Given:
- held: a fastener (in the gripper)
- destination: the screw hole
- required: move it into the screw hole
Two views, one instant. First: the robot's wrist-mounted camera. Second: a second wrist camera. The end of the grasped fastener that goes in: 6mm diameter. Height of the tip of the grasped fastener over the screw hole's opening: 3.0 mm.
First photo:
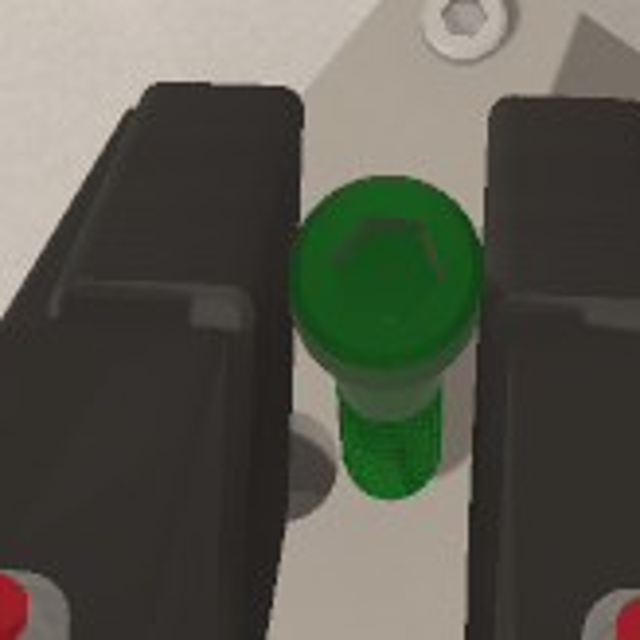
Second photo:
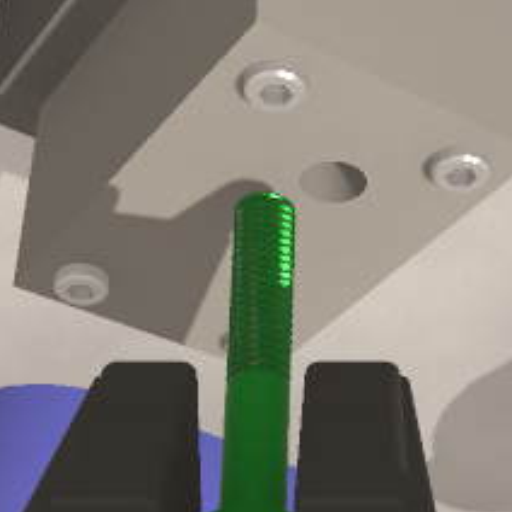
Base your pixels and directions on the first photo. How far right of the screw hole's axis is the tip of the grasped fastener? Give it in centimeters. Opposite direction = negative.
0.66
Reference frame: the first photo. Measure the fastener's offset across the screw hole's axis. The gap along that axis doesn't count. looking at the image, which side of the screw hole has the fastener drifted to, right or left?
right
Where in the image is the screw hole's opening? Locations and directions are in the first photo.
[283, 465]
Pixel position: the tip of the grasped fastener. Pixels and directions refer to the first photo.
[391, 451]
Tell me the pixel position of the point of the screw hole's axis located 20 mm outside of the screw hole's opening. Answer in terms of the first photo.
[267, 384]
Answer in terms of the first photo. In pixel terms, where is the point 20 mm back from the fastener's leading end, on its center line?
[389, 367]
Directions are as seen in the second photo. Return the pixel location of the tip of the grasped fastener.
[265, 209]
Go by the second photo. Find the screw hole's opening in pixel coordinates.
[333, 182]
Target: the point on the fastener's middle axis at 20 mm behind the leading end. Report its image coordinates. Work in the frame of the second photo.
[258, 386]
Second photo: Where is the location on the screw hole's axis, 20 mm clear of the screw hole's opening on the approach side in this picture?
[331, 356]
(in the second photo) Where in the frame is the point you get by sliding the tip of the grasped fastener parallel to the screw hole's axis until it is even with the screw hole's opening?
[266, 185]
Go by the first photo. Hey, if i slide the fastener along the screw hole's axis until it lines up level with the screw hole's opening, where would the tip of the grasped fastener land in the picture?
[392, 462]
